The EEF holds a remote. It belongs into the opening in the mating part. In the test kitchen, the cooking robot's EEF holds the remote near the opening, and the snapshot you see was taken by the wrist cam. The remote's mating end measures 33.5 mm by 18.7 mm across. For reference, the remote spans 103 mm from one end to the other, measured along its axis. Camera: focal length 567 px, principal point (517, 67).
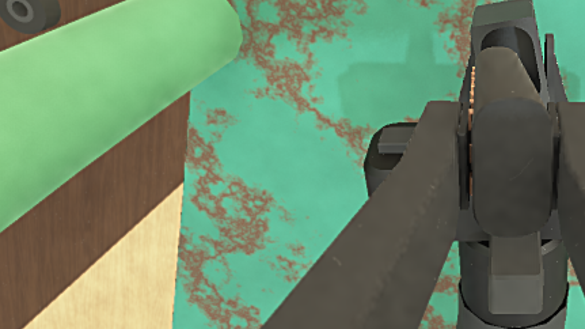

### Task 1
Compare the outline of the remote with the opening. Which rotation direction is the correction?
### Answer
Counterclockwise
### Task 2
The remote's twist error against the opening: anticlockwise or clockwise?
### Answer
The twist error is clockwise.
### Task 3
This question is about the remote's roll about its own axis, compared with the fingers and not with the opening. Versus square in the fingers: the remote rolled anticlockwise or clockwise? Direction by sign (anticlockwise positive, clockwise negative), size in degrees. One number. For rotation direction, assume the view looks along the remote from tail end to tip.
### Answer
0
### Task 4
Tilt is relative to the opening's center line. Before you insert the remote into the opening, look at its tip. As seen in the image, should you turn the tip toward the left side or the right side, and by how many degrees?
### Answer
The right side, 3 degrees
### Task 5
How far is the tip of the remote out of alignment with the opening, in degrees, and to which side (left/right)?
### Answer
3 degrees, left
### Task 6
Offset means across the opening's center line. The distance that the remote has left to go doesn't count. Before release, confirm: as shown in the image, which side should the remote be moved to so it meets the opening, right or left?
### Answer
Right
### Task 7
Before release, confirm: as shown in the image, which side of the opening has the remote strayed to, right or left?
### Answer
Left
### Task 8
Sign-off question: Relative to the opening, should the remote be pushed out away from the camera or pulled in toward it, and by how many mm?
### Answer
In toward the camera, 3 mm
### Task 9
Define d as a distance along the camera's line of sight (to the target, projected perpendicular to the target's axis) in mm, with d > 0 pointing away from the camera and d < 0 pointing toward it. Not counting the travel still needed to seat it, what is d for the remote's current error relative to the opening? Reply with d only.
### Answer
3
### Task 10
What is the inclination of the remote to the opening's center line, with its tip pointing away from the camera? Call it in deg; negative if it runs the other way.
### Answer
14
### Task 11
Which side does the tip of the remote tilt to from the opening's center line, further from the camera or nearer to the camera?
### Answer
Further
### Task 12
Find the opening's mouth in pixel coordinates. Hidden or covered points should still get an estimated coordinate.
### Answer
(511, 68)
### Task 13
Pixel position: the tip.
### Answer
(497, 87)
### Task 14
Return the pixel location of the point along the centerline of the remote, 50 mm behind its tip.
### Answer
(502, 115)
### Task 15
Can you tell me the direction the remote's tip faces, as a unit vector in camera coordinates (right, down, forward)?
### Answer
[-0.07, -0.15, 0.99]
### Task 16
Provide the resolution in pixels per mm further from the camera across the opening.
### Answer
2.2
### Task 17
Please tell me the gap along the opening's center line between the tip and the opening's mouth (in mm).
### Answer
14 mm
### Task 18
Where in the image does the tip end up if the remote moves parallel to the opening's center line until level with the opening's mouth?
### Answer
(498, 74)
